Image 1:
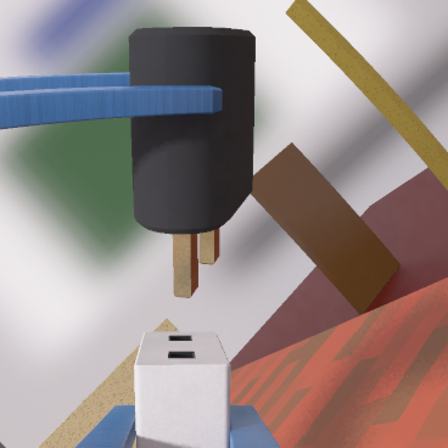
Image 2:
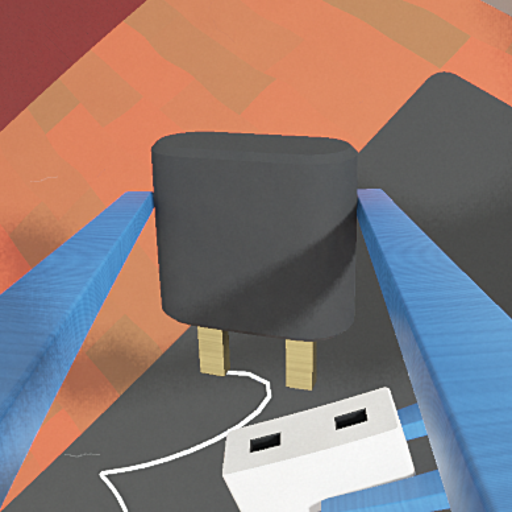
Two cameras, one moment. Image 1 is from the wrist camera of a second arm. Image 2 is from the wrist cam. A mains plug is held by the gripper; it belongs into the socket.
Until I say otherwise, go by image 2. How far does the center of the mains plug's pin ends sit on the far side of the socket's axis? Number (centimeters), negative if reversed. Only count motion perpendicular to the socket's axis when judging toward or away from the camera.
0.6

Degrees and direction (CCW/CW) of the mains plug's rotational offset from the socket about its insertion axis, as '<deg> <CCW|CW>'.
17 CW

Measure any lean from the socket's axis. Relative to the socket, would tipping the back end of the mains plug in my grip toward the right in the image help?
No

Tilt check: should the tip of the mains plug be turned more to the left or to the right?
right

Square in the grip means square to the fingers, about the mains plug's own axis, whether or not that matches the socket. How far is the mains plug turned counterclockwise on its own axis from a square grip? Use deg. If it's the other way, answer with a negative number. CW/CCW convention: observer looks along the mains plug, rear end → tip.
-17

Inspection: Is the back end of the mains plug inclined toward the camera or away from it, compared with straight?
The back end is inclined 5° toward the camera.

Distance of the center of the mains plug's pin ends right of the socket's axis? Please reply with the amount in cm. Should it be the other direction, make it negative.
-0.6

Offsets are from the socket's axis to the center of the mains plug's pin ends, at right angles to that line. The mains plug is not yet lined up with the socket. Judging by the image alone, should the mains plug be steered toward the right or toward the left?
Toward the right

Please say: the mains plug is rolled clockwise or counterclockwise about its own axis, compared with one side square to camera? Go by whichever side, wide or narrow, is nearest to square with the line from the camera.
Clockwise
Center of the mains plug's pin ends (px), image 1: (198, 275)
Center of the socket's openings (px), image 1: (180, 345)
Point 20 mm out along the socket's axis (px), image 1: (180, 260)
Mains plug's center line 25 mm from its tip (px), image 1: (198, 175)
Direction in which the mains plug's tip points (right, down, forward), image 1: [0.00, 0.88, 0.48]
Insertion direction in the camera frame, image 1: [0.00, 0.98, 0.18]
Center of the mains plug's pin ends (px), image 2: (257, 379)
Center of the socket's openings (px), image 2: (307, 431)
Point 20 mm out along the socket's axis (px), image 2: (281, 366)
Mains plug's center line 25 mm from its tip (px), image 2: (254, 286)
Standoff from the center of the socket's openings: 1.6 cm
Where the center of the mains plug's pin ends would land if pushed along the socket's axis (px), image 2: (278, 428)
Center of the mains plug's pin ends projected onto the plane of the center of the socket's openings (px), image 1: (198, 340)

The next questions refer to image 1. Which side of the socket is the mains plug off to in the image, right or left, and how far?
Right, 4 mm

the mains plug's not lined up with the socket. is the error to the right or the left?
to the right
